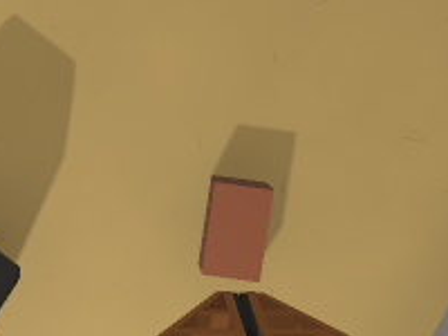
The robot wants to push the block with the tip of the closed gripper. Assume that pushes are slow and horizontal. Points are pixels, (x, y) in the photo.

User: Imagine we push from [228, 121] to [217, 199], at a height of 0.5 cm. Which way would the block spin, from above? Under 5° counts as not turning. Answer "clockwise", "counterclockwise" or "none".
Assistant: counterclockwise
